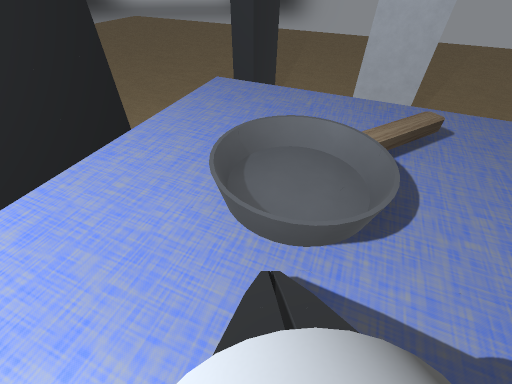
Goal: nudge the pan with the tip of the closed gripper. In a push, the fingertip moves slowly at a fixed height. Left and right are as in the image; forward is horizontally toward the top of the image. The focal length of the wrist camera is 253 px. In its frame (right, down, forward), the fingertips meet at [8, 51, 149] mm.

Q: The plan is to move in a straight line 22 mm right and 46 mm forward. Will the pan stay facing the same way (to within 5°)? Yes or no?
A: Yes

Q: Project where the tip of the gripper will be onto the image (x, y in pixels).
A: [297, 220]
